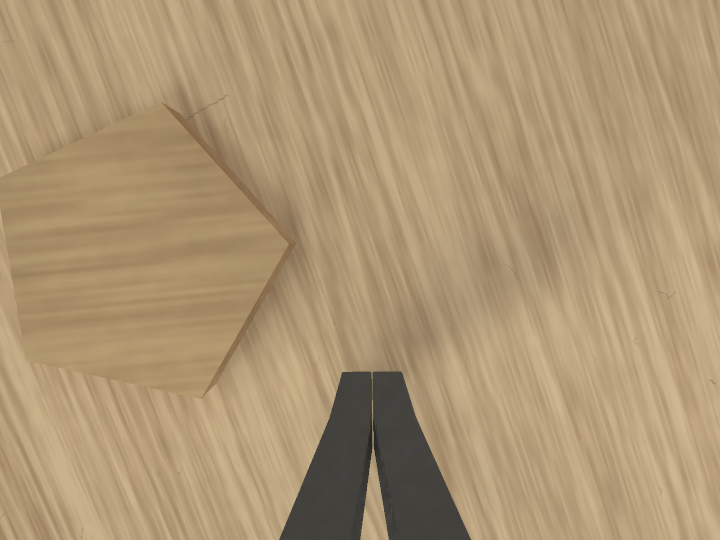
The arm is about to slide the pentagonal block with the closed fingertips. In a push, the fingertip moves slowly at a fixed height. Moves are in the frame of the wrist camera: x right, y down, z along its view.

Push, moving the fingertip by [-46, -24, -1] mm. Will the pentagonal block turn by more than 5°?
No
